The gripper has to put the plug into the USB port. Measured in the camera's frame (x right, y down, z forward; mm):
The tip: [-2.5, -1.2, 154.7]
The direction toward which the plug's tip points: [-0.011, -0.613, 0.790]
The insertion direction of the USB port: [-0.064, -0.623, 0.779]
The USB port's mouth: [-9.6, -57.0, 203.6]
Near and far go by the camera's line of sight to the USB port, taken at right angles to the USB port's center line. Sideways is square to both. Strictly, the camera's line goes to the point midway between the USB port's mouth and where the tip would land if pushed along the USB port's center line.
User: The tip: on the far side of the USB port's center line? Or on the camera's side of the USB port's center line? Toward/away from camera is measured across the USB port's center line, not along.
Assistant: far side
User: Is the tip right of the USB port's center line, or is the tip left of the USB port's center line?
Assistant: right
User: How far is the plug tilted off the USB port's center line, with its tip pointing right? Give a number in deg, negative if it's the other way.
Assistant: 3
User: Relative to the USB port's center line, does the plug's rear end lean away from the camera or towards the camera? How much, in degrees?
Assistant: 1° towards
